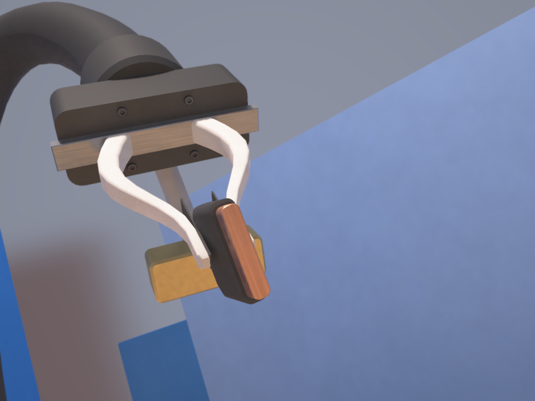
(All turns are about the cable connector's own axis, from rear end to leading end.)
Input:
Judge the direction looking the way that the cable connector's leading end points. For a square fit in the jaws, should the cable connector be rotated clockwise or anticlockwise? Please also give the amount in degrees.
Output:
Anticlockwise, 8 deg
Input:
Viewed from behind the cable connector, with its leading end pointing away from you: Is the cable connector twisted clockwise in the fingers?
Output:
Yes
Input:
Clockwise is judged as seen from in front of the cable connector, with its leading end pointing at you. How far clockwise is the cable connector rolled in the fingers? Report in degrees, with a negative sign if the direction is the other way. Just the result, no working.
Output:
-8
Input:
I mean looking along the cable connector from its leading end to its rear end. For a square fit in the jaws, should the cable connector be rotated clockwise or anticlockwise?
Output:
Clockwise
